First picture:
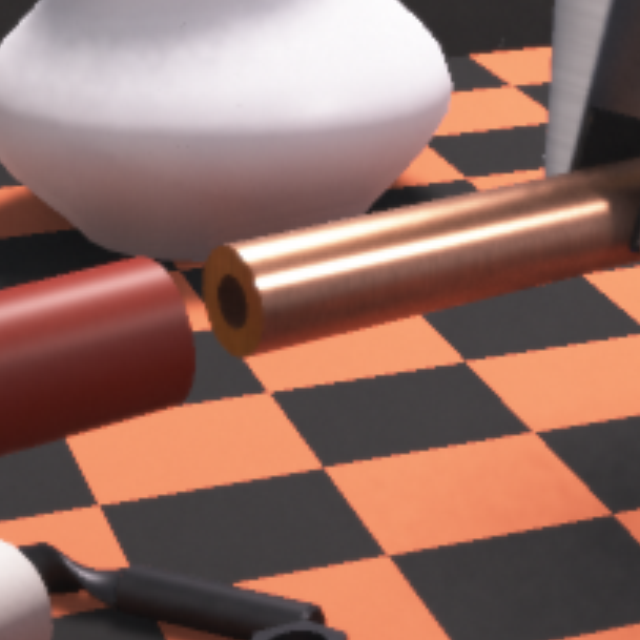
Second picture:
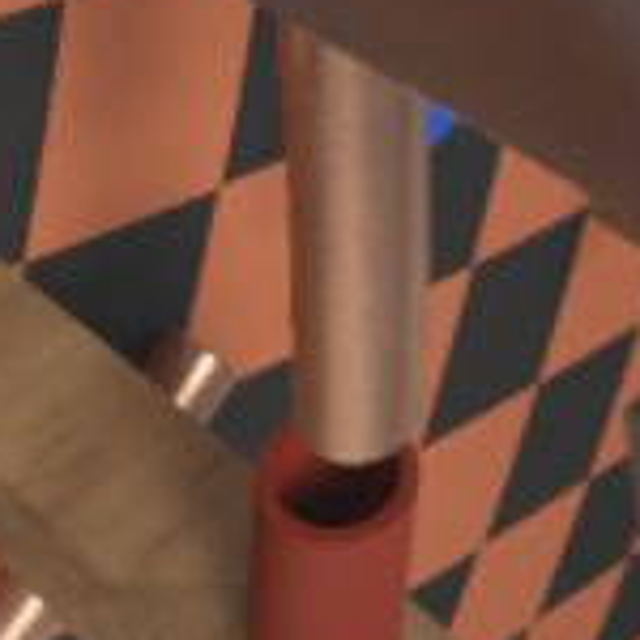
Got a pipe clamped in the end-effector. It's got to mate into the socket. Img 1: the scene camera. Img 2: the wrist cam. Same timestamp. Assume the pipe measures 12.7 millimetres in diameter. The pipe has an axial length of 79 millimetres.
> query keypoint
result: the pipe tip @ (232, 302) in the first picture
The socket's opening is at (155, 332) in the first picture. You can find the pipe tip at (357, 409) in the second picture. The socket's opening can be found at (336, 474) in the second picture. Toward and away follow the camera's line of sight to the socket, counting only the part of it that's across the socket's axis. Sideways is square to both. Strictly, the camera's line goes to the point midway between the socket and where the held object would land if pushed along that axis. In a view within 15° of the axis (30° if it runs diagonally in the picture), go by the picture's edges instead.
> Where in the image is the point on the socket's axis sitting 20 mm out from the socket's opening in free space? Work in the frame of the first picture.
(312, 290)

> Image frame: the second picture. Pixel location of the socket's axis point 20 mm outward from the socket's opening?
(344, 321)

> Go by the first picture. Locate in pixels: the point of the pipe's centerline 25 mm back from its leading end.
(418, 259)

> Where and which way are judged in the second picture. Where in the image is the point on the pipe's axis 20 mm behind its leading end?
(358, 243)

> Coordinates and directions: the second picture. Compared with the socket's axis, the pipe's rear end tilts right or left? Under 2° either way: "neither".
neither

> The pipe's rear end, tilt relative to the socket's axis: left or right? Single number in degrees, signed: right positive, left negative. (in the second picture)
-1.4

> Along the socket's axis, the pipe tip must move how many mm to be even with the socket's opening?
9 mm

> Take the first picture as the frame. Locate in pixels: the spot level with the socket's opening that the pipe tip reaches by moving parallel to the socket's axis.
(158, 321)

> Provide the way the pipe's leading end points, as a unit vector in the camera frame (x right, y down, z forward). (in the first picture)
[-0.75, 0.15, -0.64]

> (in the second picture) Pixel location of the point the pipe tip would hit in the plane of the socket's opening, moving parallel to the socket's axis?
(352, 477)
